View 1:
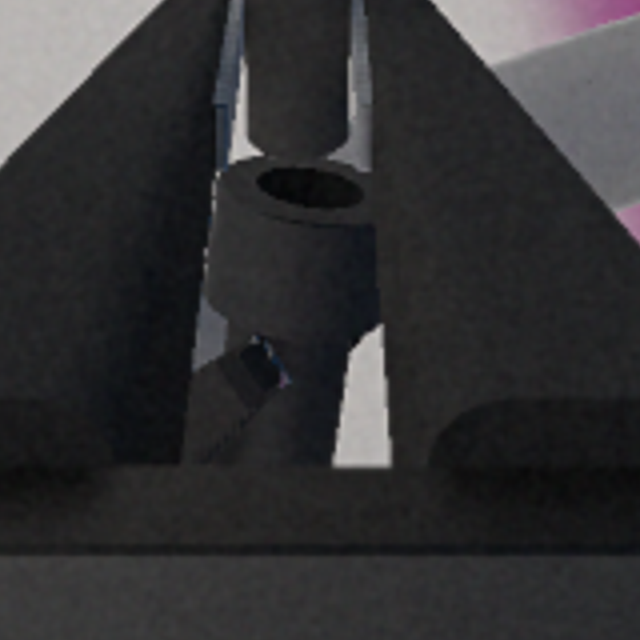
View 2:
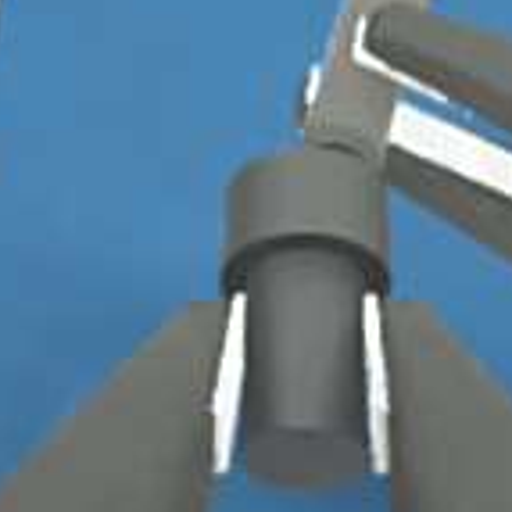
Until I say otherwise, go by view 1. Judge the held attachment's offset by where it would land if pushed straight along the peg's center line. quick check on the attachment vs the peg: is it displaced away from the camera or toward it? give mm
away from the camera, 2 mm
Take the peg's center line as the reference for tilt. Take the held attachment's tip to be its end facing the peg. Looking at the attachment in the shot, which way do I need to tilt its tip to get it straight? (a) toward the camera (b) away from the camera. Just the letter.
a
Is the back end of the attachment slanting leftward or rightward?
It slants leftward.
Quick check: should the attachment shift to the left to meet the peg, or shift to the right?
It should shift to the left.
